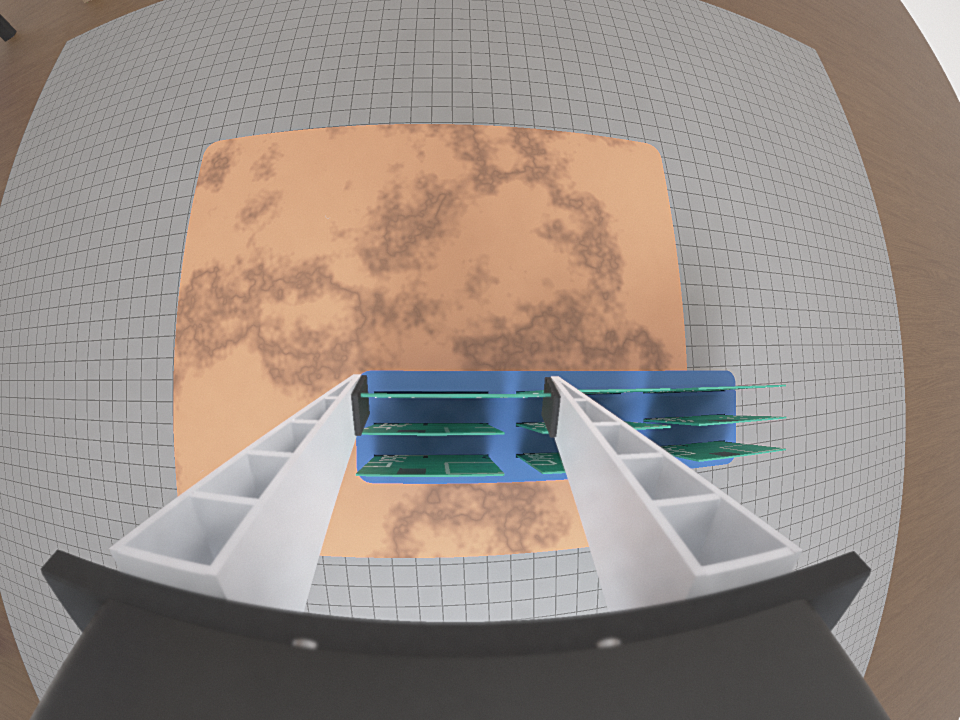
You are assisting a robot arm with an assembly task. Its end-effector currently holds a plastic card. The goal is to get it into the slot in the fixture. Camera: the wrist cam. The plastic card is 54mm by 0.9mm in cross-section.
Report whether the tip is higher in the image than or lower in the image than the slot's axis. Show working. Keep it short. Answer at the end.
Tip at [447, 397], slot at [430, 393]
Gap along the axis ≈ 0.2 mm
Pushed straight in, it lands at [447, 397]
Its miss has a component of 3.3 px toward the bottom of the picture
Scale that way ≈ 2.1 px/mm
Offset = 3.3 / 2.1 = 1.6 mm
So: Lower

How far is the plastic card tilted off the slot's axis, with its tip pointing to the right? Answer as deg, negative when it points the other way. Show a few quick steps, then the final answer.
Tip at [447, 397]
50 mm back along its center line: [452, 396]
If it were straight, that would be at [451, 396]
The difference has a component of 0.3 px to the right
At about 2.77 px/mm, that's 0.3 / 2.77 = 0.1 mm
Its upper end leans asin(0.1 / 50) = 0° that way
So: 0

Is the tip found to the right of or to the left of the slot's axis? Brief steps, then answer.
Tip at [447, 397], slot at [430, 393]
Gap along the axis ≈ 0.2 mm
Pushed straight in, it lands at [447, 397]
Its miss has a component of 17.0 px to the right
Scale that way ≈ 2.1 px/mm
Offset = 17.0 / 2.1 = 8.1 mm
So: Right

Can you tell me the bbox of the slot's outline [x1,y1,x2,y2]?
[374, 391, 487, 395]

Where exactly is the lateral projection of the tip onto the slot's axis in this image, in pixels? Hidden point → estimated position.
[430, 393]
